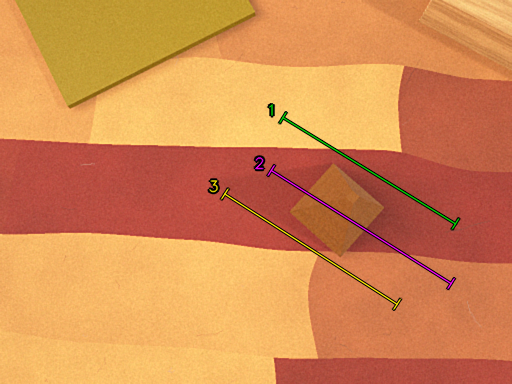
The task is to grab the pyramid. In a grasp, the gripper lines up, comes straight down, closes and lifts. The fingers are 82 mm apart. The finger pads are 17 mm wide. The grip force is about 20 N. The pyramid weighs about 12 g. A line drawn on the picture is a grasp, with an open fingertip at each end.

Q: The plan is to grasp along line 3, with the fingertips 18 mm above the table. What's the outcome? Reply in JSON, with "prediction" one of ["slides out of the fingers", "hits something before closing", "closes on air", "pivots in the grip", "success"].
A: {"prediction": "closes on air"}
